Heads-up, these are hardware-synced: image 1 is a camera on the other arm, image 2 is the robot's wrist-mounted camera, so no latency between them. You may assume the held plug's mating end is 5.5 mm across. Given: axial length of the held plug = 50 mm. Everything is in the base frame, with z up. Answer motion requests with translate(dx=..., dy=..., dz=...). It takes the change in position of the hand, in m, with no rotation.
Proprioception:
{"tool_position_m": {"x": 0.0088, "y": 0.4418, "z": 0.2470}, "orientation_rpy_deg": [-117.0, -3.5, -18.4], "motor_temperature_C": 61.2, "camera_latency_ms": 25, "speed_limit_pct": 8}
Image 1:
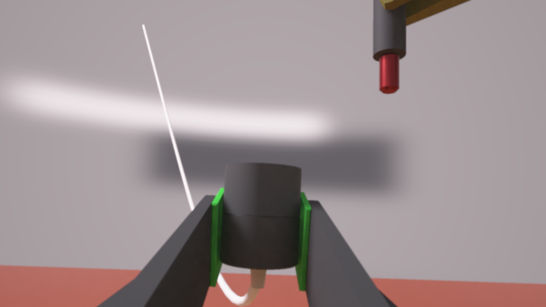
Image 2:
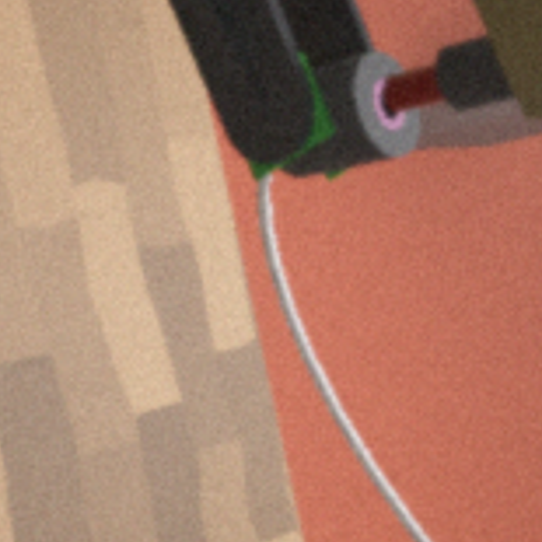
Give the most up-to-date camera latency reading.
25 ms
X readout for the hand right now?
0.0088 m
